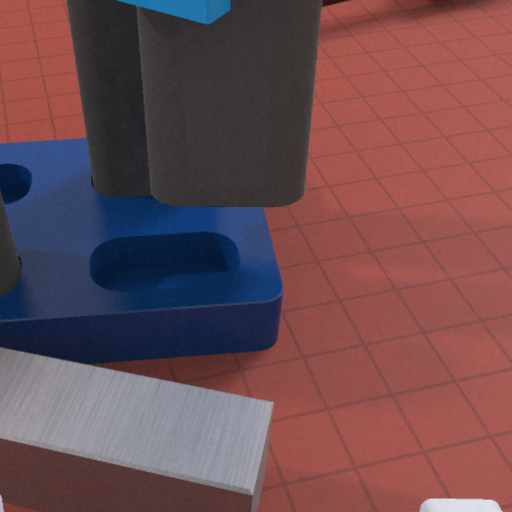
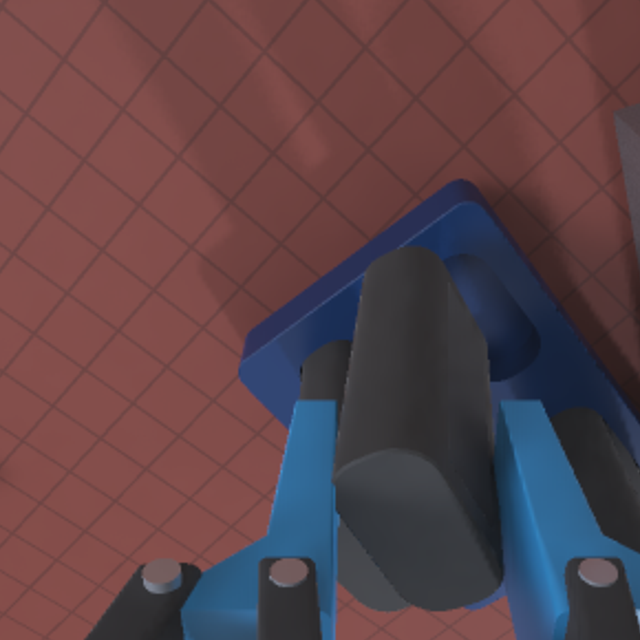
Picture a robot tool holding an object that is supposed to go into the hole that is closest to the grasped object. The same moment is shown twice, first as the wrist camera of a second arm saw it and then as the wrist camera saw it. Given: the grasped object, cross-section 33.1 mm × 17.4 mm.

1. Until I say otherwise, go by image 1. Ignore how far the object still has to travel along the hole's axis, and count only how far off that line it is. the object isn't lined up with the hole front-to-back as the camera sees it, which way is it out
back, away from the camera
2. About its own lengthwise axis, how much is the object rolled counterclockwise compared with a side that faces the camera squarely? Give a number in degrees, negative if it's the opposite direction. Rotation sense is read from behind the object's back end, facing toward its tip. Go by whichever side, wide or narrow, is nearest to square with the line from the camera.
-1
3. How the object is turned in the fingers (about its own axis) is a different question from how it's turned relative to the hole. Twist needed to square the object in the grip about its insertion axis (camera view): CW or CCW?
CW
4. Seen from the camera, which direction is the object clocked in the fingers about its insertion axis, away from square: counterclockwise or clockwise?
counterclockwise
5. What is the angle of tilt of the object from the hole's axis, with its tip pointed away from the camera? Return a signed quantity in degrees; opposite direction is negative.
-6
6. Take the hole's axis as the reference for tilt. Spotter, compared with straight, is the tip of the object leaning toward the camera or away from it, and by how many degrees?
Toward the camera, 6°
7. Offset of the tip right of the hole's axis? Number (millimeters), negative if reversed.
14.1
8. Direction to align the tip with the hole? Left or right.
left
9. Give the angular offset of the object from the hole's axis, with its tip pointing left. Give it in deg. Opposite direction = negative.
-1
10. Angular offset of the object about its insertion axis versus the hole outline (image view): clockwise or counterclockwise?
clockwise
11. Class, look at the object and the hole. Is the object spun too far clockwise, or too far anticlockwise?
clockwise
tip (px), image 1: (227, 186)
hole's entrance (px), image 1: (164, 260)
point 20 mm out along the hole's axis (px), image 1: (160, 187)
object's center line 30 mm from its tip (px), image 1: (228, 44)
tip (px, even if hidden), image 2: (426, 316)
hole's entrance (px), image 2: (479, 320)
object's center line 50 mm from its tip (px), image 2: (421, 470)
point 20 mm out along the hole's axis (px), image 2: (491, 363)
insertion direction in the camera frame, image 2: [0.00, -0.53, 0.85]
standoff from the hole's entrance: 14.9 mm
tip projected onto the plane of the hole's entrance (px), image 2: (421, 287)
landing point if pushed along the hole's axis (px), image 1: (225, 240)
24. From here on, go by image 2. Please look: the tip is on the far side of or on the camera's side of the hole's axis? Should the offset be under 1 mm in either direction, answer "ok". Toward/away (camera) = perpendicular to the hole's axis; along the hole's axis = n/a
camera's side
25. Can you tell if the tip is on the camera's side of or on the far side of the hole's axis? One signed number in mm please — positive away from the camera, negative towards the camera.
-11.2
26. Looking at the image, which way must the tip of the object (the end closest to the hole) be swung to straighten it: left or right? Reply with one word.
left
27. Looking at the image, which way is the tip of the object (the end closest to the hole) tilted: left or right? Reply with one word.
right
